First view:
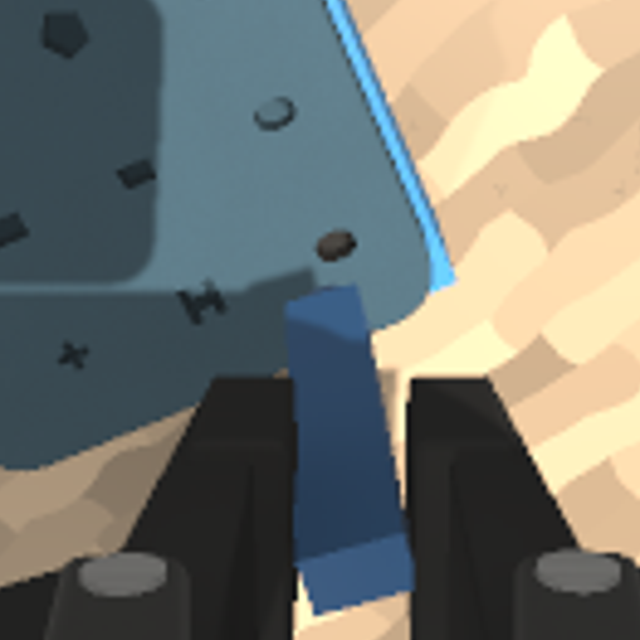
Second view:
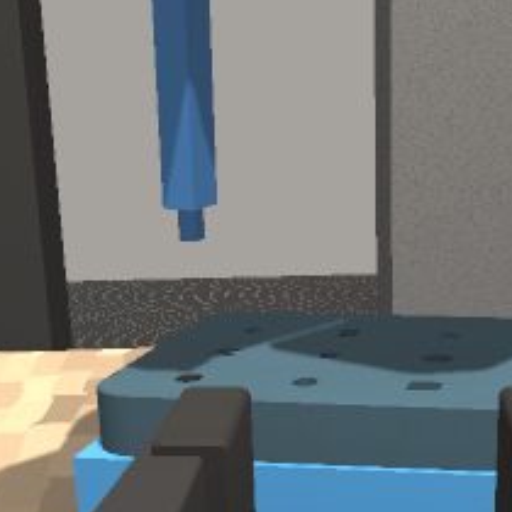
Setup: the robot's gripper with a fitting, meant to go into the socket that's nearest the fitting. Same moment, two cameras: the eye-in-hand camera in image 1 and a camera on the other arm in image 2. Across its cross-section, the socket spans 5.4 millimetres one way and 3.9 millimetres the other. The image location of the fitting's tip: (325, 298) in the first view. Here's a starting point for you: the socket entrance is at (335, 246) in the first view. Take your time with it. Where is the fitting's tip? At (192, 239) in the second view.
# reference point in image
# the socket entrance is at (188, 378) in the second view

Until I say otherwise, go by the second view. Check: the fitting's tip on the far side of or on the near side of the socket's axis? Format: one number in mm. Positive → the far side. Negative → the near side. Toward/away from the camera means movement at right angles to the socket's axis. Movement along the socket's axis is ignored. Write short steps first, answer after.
The second view: leading end at (192, 239), socket at (188, 378)
The first view: leading end at (325, 298), socket at (335, 246)
Let g be the gap along the axis, d the offset away from the second view's camera, and s the offset to the right in the second view
s ≈ 1.8 mm
In the second view it looks 21.3 mm out along the axis: 0.97 g + 0.24 d = 21.3
In the first view it looks -1.7 mm across the axis (right is positive): -0.79 d - 0.61 s = -1.7
Solving: g = 21.8 mm, d = 0.8 mm
So: 0.8
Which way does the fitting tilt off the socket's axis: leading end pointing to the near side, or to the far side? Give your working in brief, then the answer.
If it were straight, the fitting would be seen about 83° from end-on
It's seen about 81° from end-on
Its tail end leans 83 - 81 = 2° to the near side, so its leading end points to the far side
So: far side
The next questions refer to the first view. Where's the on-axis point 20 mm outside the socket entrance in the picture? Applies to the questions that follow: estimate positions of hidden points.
(340, 299)
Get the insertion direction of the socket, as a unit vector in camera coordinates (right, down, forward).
[-0.07, -0.45, 0.89]
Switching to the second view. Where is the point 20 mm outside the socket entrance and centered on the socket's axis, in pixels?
(181, 251)
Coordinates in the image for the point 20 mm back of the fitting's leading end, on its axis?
(185, 103)
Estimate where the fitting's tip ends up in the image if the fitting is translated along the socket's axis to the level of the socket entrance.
(200, 376)
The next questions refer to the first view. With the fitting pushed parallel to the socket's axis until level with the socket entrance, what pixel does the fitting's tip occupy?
(321, 240)
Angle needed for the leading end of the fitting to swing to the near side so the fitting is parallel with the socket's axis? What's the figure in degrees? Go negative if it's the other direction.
2
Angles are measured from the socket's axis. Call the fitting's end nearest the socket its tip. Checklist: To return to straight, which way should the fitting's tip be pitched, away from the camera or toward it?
The tip should be pitched 2° toward the camera.
